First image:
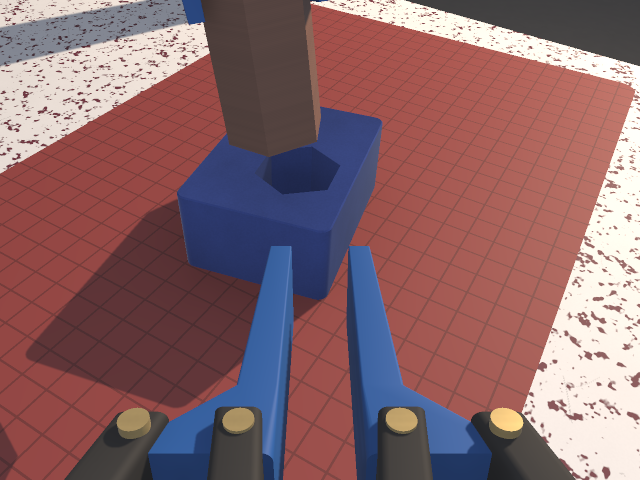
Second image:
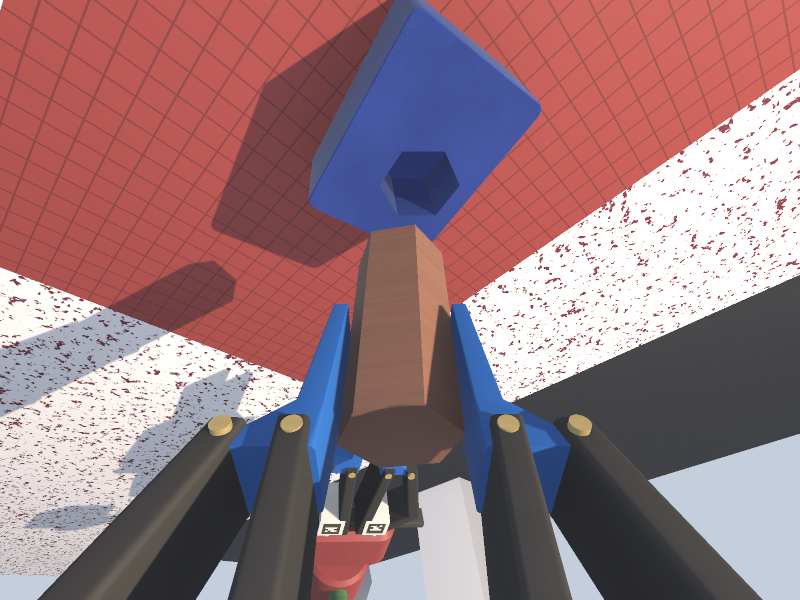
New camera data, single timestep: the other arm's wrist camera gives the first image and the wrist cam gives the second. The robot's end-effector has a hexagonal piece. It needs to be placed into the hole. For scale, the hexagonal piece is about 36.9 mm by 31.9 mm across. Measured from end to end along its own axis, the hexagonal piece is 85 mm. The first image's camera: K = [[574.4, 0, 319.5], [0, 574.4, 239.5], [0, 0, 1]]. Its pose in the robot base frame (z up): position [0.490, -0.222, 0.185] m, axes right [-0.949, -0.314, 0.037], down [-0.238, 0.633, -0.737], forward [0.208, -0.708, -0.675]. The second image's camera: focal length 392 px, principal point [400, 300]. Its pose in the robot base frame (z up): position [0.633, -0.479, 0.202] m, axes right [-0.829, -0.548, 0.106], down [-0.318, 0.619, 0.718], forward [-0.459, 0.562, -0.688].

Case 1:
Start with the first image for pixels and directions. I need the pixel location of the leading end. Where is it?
[276, 130]
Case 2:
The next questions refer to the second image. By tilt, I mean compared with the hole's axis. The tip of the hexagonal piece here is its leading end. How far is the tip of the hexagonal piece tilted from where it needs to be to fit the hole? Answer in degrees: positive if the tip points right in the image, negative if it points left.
+5.2°
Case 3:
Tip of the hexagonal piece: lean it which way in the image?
Left
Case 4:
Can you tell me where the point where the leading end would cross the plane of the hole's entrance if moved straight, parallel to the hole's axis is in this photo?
[393, 218]
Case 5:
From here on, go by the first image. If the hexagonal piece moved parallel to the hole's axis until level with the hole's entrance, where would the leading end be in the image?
[277, 196]
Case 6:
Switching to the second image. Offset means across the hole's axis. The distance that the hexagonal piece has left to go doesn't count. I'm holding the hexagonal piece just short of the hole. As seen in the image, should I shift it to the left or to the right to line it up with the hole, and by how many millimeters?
To the right, 15.8 mm
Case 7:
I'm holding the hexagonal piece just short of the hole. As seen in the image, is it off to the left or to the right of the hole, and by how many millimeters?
To the left, 15.8 mm
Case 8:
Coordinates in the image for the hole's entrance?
[420, 185]
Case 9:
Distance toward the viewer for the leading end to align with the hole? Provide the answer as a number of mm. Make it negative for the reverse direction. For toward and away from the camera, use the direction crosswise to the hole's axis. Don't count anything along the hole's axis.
14.2
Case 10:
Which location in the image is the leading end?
[400, 259]
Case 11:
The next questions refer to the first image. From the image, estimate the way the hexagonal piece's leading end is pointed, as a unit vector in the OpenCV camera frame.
[0.08, 0.76, 0.64]
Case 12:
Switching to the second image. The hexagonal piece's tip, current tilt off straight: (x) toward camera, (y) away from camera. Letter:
y
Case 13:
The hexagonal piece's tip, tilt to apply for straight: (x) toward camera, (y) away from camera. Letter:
x
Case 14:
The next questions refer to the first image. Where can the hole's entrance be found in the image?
[298, 169]
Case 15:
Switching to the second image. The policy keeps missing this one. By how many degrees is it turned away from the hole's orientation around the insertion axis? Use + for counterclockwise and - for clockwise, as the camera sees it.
13.8°
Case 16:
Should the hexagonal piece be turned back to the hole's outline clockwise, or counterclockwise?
clockwise
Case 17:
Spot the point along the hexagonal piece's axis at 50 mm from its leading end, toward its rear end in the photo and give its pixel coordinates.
[400, 345]
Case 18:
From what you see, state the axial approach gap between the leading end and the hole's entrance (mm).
31.3 mm
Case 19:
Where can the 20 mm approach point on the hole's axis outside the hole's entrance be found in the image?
[426, 209]
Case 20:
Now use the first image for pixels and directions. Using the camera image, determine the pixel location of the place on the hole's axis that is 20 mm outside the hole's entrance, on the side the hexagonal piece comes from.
[298, 129]
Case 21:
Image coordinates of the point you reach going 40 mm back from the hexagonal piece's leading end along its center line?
[259, 21]
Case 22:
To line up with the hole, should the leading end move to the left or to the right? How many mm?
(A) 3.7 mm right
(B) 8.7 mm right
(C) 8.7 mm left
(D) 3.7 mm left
B
